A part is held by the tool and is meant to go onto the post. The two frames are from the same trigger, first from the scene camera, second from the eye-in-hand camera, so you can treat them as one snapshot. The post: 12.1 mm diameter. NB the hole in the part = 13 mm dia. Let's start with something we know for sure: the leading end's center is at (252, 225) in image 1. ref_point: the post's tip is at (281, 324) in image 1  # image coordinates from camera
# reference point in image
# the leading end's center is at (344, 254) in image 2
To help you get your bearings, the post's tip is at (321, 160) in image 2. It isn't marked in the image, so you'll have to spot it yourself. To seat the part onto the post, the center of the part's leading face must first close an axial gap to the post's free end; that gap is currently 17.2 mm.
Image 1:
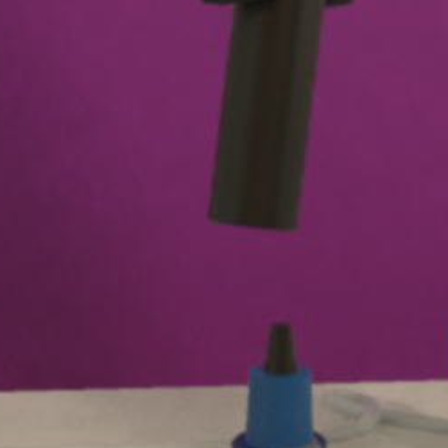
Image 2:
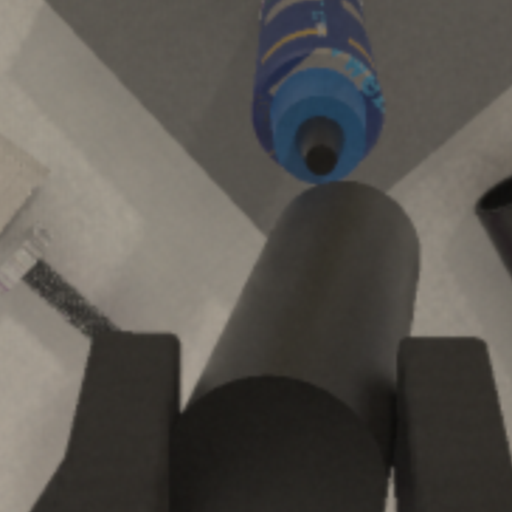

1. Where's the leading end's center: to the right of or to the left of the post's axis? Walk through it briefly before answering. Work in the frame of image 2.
Leading end at (344, 254), post at (321, 160)
Gap along the axis ≈ 17.2 mm
Pushed straight on, it lands at (339, 201)
Its miss has a component of 15.1 px right
Scale that way ≈ 8.83 px/mm
Offset = 15.1 / 8.83 = 1.7 mm
Answer: Right
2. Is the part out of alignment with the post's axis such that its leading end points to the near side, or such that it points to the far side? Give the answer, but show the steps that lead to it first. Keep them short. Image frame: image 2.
Leading end at (344, 254)
50 mm back along its center line: (278, 468)
If it were straight, that would be at (369, 501)
The difference has a component of 36.7 px to the near side
At about 13.2 px/mm, that's 36.7 / 13.2 = 2.8 mm
Its rear end leans asin(2.8 / 50) = 3° that way, so its leading end points to the far side
Answer: Far side
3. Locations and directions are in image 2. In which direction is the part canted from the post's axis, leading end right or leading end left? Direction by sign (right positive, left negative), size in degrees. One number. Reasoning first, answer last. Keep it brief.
Leading end at (344, 254)
50 mm back along its center line: (278, 468)
If it were straight, that would be at (369, 501)
The difference has a component of 88.0 px left
At about 14.31 px/mm, that's 88.0 / 14.31 = 6.1 mm
Its rear end leans asin(6.1 / 50) = 7° that way, so its leading end points right
Answer: 7
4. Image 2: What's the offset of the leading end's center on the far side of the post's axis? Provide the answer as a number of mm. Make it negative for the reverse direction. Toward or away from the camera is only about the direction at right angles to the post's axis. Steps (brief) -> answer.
Image 2: leading end at (344, 254), post at (321, 160)
Image 1: leading end at (252, 225), post at (281, 324)
Let g be the gap along the axis, d the offset away from image 2's camera, and s the offset to the right in image 2
s ≈ 1.7 mm
In image 2 it looks 9.7 mm out along the axis: 0.28 g + 0.96 d - 0.02 s = 9.7
In image 1 it looks 17.0 mm out along the axis: 0.98 g + 0.09 d - 0.19 s = 17.0
Solving: g = 17.2 mm, d = 5.1 mm
Answer: 5.1
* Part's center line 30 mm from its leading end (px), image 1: (273, 53)
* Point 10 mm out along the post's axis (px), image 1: (282, 268)
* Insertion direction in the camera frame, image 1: [-0.03, 0.99, 0.10]
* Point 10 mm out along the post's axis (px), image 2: (322, 187)
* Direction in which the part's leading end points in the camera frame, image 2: [0.14, -0.16, 0.98]
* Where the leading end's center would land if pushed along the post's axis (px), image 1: (251, 323)
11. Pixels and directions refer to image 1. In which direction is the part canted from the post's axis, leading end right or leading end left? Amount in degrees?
Left, 6°
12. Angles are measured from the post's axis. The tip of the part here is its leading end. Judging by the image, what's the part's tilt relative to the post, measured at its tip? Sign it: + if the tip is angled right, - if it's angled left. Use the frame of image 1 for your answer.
-6°
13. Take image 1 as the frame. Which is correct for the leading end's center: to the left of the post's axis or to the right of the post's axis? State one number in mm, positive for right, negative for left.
-5.2
